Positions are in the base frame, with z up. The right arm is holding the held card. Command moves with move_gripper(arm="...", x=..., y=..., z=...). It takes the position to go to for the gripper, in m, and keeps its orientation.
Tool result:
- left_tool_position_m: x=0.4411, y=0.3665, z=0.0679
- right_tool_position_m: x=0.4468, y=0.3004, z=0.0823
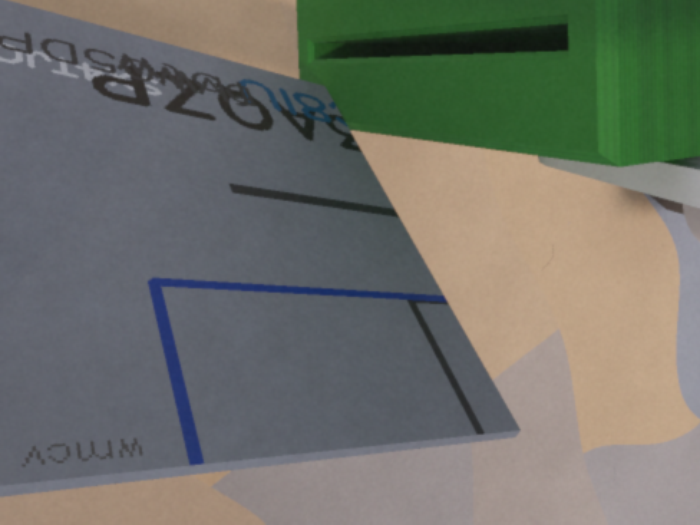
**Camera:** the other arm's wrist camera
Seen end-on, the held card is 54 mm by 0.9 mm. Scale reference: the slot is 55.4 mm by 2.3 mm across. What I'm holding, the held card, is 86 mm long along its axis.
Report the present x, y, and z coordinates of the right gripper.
x=0.4468, y=0.3004, z=0.0823
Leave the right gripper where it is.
move_gripper(arm="right", x=0.4468, y=0.3004, z=0.0823)
